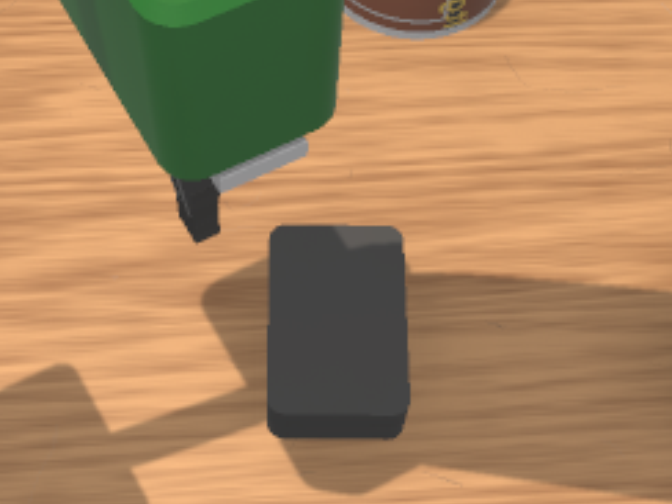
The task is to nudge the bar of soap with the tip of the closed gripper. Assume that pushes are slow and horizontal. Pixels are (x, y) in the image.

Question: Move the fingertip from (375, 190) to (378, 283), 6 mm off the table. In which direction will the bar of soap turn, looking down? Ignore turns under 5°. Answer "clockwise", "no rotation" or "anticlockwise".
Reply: clockwise
